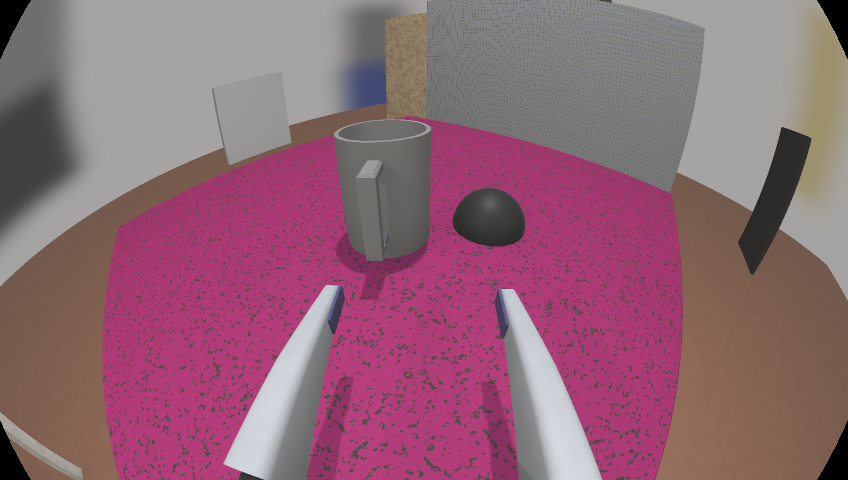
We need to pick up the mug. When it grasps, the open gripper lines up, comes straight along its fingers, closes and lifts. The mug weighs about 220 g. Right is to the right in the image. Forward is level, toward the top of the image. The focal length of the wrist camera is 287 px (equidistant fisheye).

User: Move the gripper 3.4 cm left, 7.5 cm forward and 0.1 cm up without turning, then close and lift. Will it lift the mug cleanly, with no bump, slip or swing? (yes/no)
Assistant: yes
